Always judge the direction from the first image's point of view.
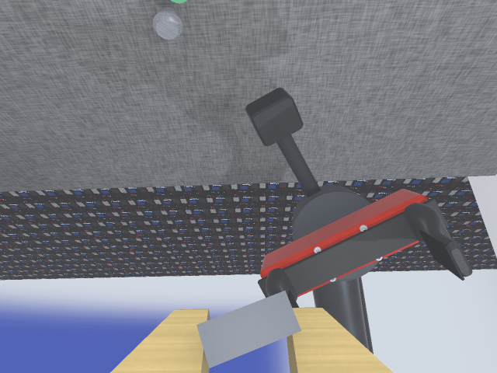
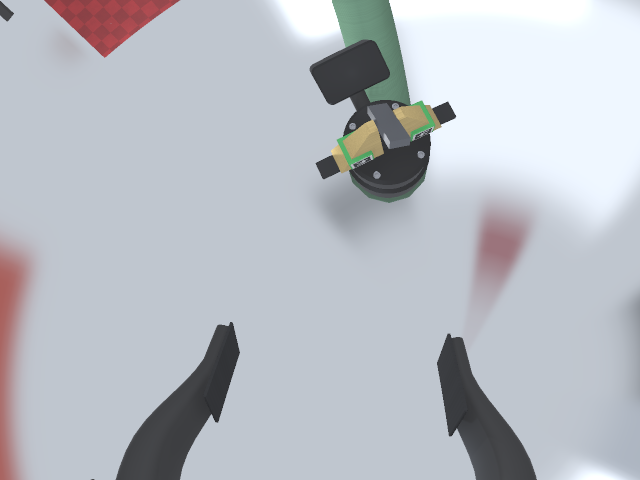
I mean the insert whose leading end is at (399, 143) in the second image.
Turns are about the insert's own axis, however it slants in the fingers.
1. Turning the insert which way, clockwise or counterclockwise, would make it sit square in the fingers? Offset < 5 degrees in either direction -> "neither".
Clockwise

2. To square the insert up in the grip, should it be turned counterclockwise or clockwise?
Clockwise

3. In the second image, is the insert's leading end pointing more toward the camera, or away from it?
Toward
